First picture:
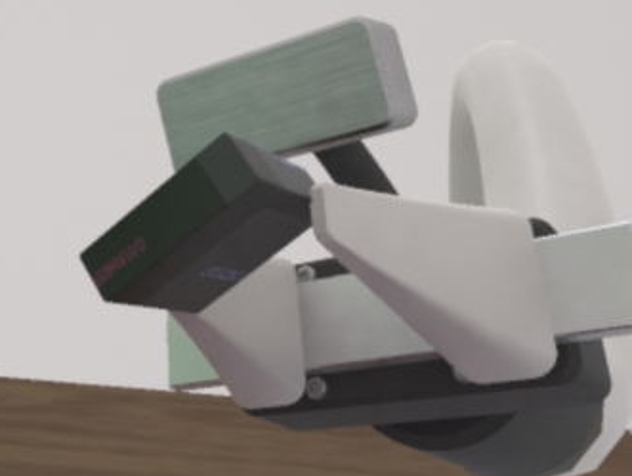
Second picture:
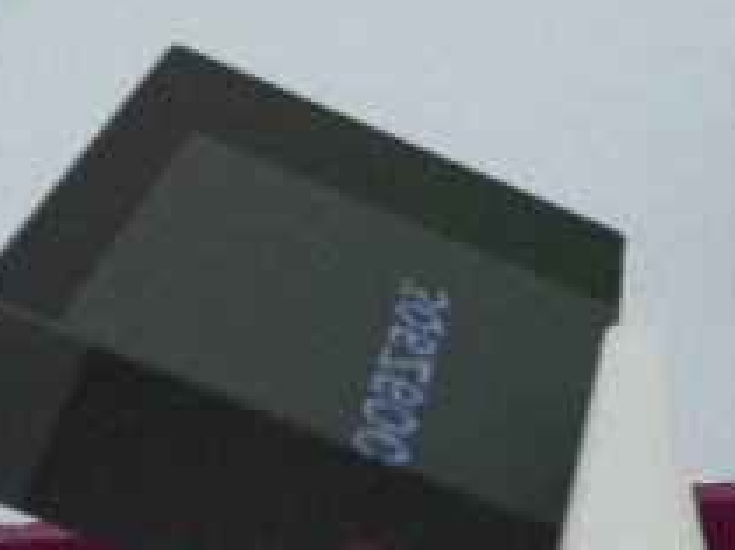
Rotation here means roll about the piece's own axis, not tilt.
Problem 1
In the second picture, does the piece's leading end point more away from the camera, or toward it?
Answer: Away

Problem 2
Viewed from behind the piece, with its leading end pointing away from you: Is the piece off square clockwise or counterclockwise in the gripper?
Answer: Clockwise

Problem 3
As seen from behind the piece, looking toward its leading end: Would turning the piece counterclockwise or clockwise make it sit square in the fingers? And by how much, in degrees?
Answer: Counterclockwise, 26°

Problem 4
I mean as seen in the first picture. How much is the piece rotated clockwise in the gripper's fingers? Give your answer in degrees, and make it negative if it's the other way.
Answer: -26

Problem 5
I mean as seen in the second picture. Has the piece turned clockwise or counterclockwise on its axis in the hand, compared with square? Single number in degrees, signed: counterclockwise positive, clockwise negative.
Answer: -26
